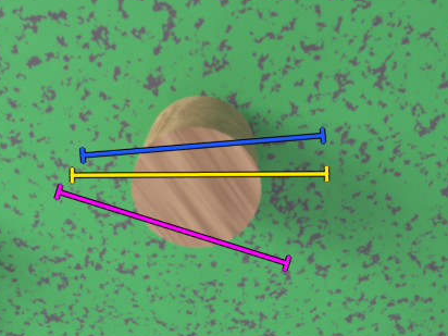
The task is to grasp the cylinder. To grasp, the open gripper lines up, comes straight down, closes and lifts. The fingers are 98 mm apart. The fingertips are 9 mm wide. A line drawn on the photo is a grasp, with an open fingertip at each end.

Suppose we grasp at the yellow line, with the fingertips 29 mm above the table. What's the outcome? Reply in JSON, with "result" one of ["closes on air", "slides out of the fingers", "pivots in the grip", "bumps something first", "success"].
{"result": "success"}
